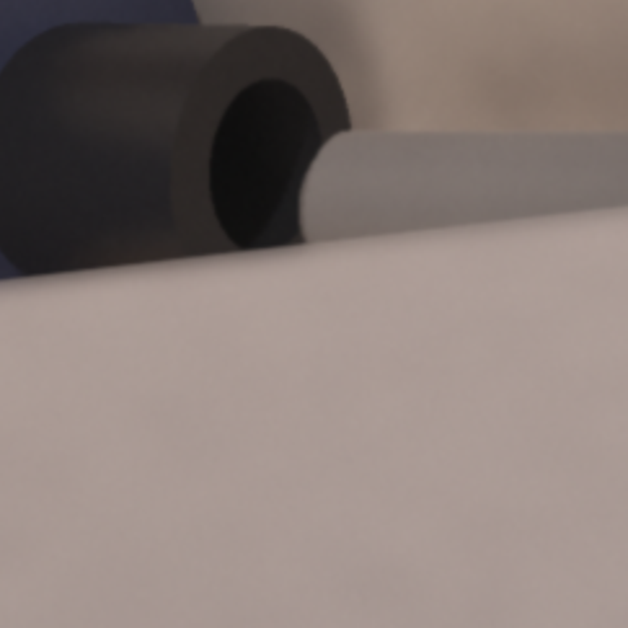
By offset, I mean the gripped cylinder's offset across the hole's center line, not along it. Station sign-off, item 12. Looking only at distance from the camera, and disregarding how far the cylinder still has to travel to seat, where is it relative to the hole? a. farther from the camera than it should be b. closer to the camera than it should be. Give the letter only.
b
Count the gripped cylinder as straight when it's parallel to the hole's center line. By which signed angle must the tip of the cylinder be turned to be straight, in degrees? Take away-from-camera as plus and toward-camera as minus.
+2.3°
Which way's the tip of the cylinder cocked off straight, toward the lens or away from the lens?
Toward
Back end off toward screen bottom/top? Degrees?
Toward screen top, 2.9°
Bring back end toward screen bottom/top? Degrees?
Toward screen bottom, 2.9°
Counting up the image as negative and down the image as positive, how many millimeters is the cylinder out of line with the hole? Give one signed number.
+3.7 mm
